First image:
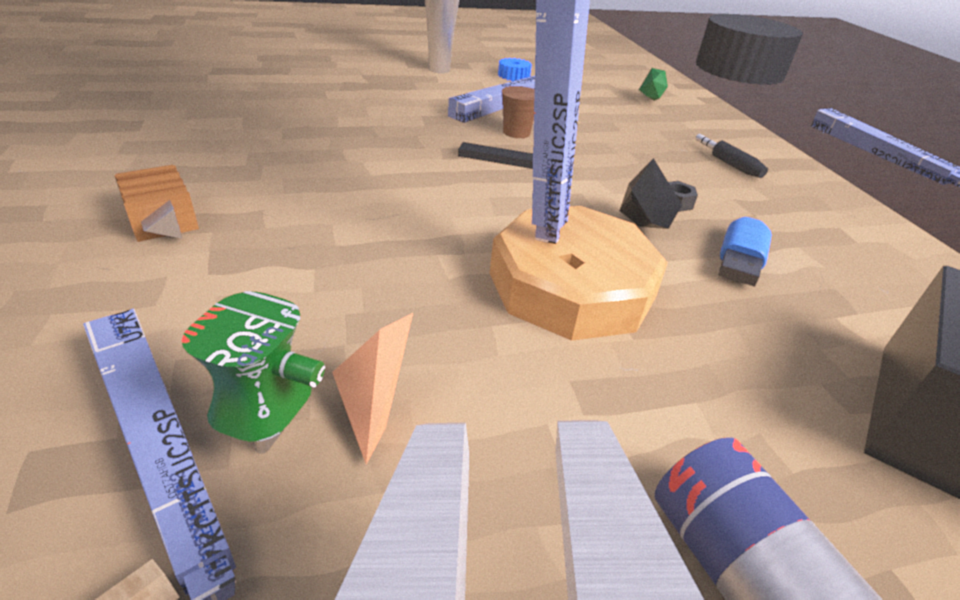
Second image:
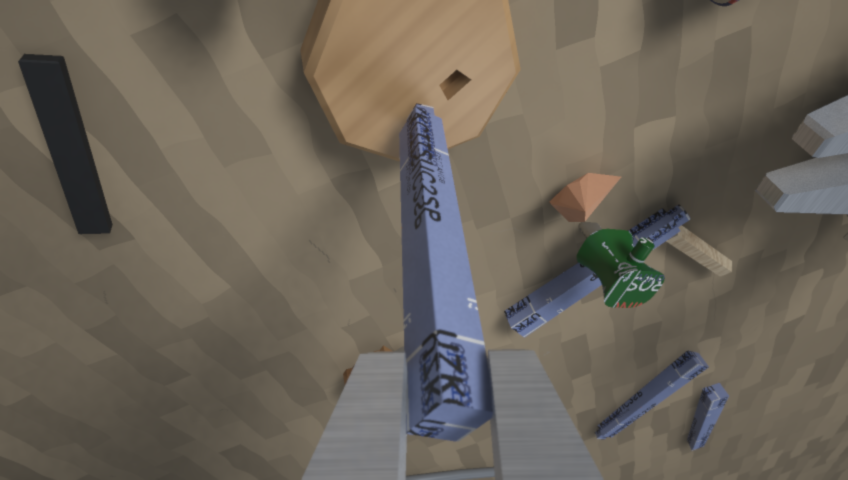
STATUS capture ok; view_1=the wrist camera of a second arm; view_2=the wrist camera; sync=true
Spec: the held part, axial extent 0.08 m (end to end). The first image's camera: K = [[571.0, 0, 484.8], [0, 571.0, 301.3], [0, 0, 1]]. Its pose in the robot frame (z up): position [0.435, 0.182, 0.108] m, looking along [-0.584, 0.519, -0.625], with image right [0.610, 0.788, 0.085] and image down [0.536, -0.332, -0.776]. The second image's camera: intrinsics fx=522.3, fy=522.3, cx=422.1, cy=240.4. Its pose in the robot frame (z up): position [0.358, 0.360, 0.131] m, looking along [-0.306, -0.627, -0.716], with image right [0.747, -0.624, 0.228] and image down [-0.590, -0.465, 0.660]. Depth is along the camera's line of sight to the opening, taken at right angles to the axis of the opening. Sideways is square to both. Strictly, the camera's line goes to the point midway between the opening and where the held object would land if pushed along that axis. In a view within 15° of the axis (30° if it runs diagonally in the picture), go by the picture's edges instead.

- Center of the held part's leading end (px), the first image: (548, 239)
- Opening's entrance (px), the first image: (572, 260)
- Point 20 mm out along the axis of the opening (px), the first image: (585, 199)
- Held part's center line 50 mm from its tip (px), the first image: (559, 62)
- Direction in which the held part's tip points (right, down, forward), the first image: [0.00, 0.87, 0.49]
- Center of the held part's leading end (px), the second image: (418, 113)
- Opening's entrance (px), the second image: (453, 83)
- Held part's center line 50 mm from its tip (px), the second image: (434, 268)
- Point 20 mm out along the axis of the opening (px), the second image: (478, 124)
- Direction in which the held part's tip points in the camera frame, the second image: [-0.06, -0.74, 0.67]
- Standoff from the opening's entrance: 0.7 mm
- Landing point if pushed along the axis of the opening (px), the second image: (418, 112)
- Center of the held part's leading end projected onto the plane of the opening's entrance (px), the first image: (548, 241)

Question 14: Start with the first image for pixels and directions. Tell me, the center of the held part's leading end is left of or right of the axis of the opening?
Left

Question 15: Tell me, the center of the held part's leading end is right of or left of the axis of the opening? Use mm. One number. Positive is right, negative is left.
-8.1

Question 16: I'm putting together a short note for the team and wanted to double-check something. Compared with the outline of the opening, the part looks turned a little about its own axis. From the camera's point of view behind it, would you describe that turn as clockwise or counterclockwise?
Counterclockwise

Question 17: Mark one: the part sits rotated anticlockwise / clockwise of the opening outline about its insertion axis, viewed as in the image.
anticlockwise

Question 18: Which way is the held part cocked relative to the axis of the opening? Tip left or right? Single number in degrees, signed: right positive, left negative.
7

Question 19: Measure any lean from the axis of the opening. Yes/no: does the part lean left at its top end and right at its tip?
yes

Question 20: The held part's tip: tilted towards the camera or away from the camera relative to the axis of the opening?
Towards

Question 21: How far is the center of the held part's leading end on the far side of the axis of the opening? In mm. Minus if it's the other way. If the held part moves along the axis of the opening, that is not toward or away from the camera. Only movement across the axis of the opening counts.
7.7

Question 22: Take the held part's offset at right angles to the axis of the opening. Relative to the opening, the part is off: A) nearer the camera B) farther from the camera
B

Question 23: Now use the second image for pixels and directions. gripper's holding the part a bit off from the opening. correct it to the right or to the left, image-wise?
to the right

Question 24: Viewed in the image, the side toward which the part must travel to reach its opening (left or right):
Right
